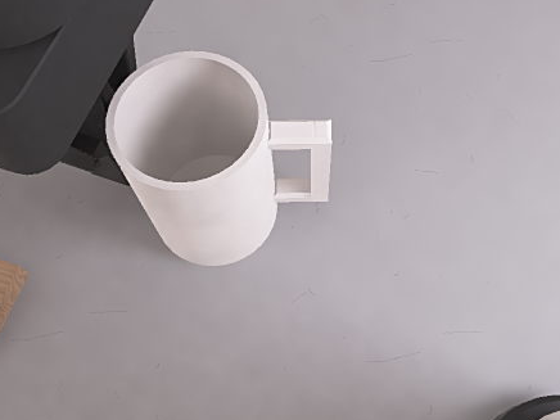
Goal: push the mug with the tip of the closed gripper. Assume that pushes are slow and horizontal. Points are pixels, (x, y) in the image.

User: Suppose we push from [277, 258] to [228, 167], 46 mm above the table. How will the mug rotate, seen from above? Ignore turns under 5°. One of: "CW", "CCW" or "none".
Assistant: CCW
